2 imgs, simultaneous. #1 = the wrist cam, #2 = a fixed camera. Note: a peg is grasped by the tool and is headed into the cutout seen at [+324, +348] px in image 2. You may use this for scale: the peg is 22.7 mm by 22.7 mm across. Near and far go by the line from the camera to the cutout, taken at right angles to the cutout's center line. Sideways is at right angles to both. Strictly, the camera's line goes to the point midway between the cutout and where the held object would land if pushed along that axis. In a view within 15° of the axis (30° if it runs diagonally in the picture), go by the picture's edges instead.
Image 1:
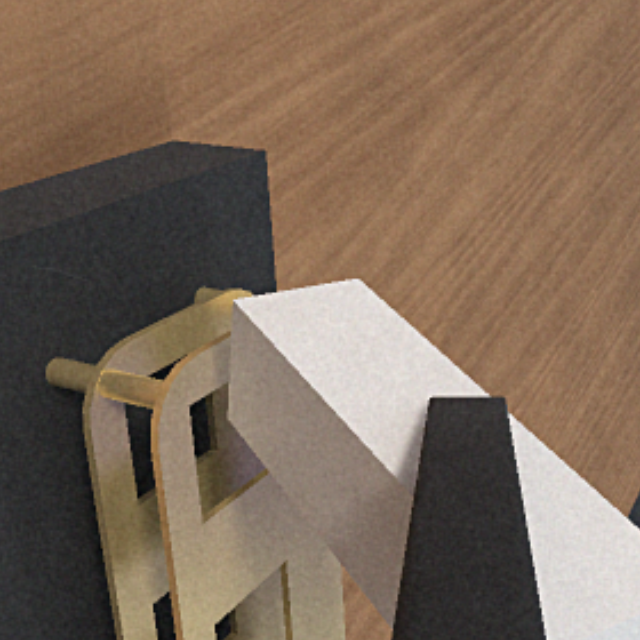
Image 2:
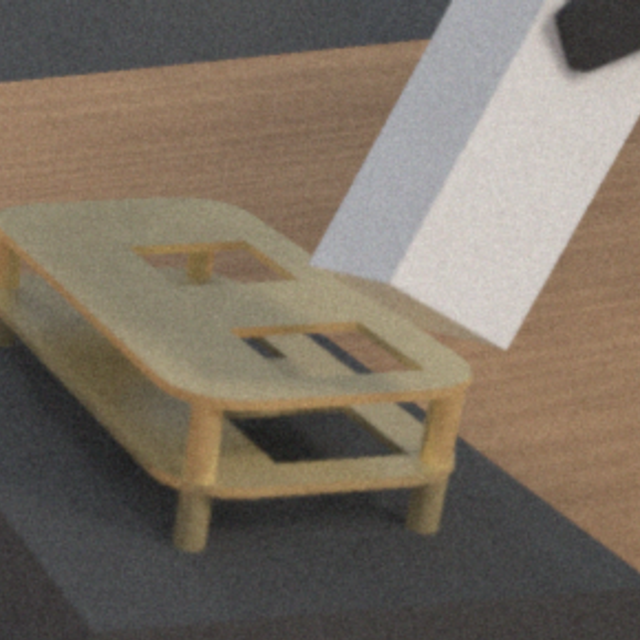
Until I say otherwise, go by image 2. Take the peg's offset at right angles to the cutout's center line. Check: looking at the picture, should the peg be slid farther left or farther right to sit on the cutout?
Farther left
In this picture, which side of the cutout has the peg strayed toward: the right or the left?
It has strayed toward the right.
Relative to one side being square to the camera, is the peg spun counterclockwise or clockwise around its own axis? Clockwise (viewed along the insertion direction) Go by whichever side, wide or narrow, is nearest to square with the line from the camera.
counterclockwise
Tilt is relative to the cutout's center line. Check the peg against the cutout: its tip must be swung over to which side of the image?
Right
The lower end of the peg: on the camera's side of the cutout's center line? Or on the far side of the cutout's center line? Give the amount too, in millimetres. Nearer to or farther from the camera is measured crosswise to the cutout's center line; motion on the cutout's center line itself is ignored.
camera's side, 17.5 mm
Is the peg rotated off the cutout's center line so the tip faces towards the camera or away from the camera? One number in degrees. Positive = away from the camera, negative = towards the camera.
-25
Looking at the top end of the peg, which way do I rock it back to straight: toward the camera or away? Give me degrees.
Toward the camera, 25°
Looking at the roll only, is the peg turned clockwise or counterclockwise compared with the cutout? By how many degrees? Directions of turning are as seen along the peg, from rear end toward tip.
0 degrees
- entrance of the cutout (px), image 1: (237, 438)
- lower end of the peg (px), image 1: (293, 348)
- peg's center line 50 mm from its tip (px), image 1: (459, 525)
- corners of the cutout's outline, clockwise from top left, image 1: (189, 405), (269, 356), (278, 465), (202, 524)
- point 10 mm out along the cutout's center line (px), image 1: (282, 449)
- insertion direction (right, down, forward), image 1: [-0.90, -0.16, 0.41]
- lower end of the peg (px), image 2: (405, 306)
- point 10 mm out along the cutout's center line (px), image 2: (334, 289)
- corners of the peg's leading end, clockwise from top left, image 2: (308, 264), (389, 283), (506, 350), (419, 327)
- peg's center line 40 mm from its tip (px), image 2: (541, 60)
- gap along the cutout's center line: 14.2 mm
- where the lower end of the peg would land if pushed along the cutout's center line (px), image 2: (389, 394)
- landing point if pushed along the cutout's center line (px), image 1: (224, 334)
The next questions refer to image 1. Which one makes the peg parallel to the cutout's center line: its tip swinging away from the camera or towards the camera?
towards
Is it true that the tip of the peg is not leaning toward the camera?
Yes
